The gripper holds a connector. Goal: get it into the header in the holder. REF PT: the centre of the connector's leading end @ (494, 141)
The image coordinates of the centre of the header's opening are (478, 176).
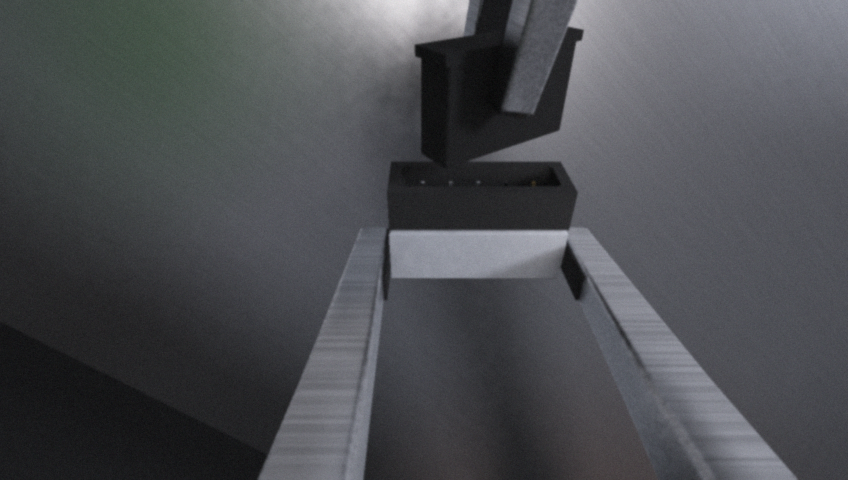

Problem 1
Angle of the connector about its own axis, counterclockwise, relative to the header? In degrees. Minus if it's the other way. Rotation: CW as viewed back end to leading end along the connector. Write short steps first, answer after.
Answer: Across its leading end, its midline runs from (431, 161) to (546, 124)
Matched to the header, that would run from (417, 141) to (571, 141)
So it's rolled about 35° counterclockwise
=> 35

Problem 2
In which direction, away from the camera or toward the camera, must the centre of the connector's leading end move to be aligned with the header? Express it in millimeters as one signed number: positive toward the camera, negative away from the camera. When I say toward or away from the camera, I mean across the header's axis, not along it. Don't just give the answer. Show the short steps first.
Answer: Leading end at (494, 141), header at (478, 176)
Gap along the axis ≈ 6.0 mm
Pushed straight in, it lands at (491, 167)
Its miss has a component of 9.5 px away from the camera
Scale that way ≈ 2.1 px/mm
Offset = 9.5 / 2.1 = 4.5 mm
=> 4.5

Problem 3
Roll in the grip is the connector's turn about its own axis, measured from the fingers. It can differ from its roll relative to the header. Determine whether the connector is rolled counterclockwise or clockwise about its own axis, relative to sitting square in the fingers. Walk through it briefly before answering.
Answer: Across its leading end, its midline runs from (431, 161) to (546, 124)
Square in the fingers, that would run from (418, 148) to (564, 135)
So it's rolled about 23° counterclockwise
=> counterclockwise

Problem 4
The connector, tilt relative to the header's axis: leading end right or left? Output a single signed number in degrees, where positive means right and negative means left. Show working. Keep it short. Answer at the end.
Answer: Leading end at (494, 141)
10 mm back along its center line: (498, 94)
If it were straight, that would be at (498, 94)
The difference has a component of 0.0 px right
At about 5.03 px/mm, that's 0.0 / 5.03 = 0.0 mm
Its back end leans asin(0.0 / 10) = 0° that way
=> 0
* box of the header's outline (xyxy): [399, 166, 562, 186]
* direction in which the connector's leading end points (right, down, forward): [0.00, 0.81, 0.59]
